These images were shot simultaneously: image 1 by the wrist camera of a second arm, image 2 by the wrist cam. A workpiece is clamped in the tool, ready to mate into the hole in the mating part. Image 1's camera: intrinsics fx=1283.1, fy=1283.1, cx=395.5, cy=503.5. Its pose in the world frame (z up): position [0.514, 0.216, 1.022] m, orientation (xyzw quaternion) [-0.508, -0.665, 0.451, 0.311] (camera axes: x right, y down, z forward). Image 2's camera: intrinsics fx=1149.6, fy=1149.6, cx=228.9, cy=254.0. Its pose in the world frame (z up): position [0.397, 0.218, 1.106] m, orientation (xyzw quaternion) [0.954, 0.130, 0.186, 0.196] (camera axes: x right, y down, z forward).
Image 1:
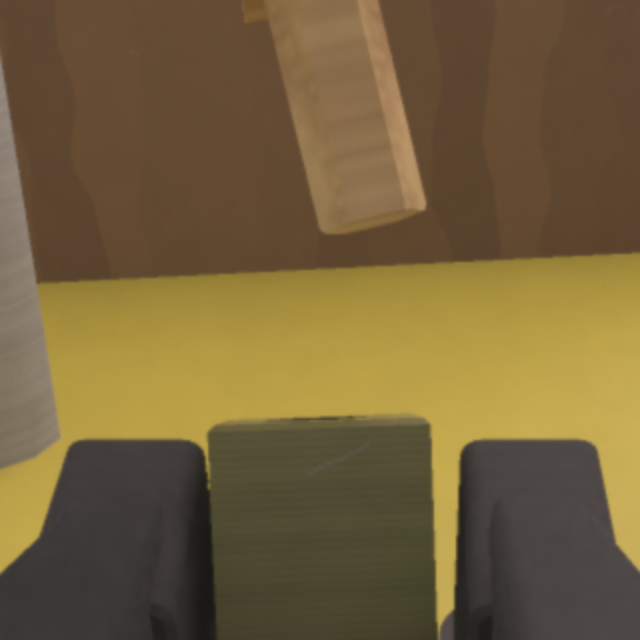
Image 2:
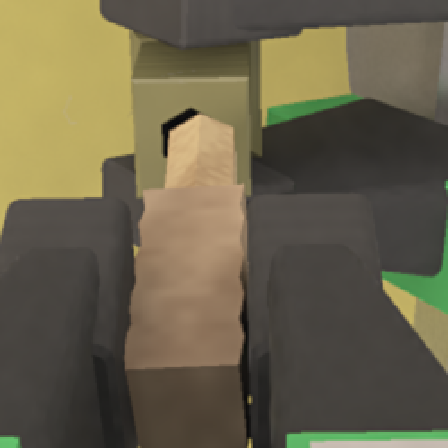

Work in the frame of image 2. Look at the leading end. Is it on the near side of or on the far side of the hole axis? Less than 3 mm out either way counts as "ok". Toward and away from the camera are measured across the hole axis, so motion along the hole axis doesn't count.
Near side
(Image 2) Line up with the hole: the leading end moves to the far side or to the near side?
Far side
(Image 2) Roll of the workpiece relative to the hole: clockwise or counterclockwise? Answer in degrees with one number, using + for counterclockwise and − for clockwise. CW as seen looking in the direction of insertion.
3
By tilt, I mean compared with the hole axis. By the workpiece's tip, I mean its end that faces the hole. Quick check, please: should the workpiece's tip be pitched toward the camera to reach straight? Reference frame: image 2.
No
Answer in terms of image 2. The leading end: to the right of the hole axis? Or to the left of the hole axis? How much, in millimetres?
Right, 1.2 mm
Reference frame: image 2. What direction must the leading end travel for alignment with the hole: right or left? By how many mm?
Left, 1.2 mm
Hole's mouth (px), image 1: (319, 418)
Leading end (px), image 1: (374, 221)
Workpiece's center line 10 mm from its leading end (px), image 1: (336, 62)
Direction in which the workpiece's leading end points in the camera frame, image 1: [0.24, 0.97, 0.09]
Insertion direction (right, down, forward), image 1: [0.04, 0.99, 0.10]
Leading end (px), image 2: (203, 143)
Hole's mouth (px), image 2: (191, 140)
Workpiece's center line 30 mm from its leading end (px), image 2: (191, 352)
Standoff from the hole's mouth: 12.2 mm
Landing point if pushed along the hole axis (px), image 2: (206, 104)
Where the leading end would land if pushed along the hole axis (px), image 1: (381, 417)
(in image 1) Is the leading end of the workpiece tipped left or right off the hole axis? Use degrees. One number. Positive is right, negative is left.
12
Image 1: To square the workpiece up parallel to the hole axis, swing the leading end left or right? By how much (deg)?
Left, 12 deg
